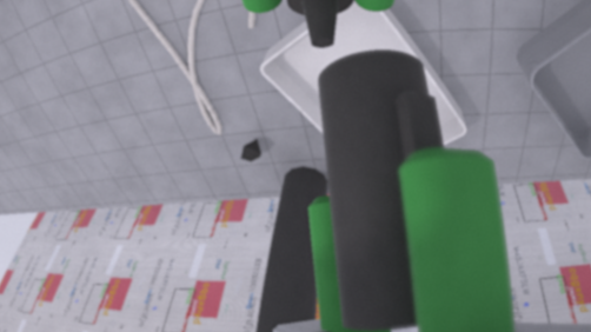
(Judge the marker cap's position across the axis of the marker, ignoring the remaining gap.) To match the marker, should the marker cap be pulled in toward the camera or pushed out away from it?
Pushed out
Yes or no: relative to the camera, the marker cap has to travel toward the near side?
No
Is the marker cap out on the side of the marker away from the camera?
No
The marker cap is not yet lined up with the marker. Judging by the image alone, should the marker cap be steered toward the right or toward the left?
Toward the left
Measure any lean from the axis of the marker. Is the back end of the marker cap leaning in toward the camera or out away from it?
toward
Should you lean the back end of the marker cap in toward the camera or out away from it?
away
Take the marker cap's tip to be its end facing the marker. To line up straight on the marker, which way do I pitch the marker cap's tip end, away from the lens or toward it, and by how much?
Toward the lens, 6°
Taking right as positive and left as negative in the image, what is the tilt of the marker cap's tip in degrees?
-3°
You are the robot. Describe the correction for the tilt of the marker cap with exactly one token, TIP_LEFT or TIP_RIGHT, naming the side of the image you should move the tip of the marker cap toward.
TIP_RIGHT
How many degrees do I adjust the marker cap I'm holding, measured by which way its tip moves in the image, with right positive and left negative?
3°
